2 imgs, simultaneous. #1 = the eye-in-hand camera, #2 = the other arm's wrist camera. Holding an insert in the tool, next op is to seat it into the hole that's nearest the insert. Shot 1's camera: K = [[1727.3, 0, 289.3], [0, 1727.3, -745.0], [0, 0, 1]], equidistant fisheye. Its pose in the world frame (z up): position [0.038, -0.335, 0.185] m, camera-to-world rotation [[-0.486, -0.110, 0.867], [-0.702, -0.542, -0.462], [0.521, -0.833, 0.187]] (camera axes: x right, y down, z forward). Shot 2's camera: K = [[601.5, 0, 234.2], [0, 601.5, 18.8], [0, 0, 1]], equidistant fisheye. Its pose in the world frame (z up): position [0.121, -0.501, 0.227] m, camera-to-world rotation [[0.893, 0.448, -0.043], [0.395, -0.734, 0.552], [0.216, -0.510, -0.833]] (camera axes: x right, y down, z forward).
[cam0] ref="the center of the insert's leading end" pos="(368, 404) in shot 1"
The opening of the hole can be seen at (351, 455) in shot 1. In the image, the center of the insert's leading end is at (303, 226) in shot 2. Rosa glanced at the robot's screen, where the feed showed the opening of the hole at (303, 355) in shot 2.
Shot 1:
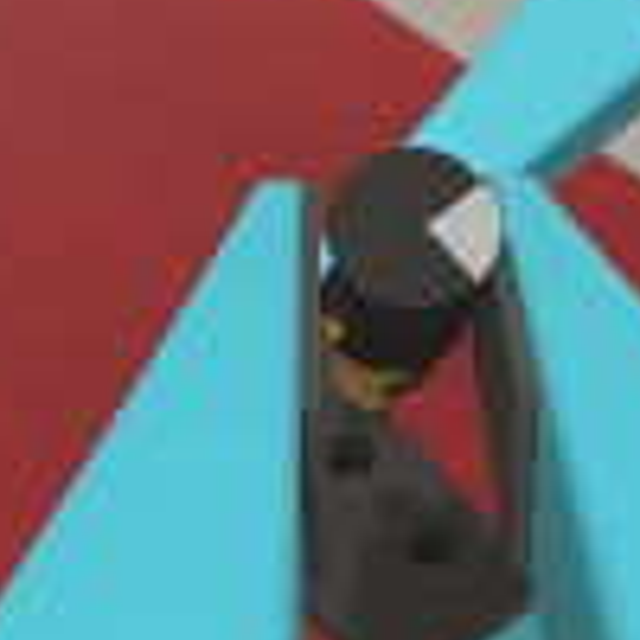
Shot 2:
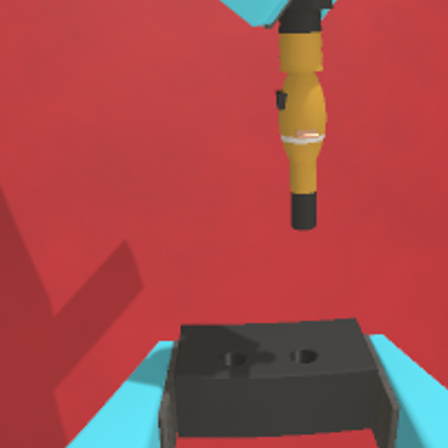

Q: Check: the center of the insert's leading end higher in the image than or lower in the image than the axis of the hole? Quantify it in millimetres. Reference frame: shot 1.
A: 0.0 mm
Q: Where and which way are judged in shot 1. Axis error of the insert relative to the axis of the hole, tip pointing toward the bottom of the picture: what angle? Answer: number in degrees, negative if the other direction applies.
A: 0
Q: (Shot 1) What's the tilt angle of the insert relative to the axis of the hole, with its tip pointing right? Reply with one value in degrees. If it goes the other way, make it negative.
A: -1
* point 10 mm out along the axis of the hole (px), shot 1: (353, 439)
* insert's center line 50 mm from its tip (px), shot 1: (403, 266)
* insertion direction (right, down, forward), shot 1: [0.01, 0.77, 0.64]
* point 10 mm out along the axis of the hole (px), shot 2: (305, 313)
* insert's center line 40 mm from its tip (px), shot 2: (299, 7)
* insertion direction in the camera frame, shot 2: [0.02, 1.00, 0.01]
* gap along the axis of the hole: 29.2 mm
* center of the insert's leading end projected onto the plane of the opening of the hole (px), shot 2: (300, 358)
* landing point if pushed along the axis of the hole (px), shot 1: (362, 455)
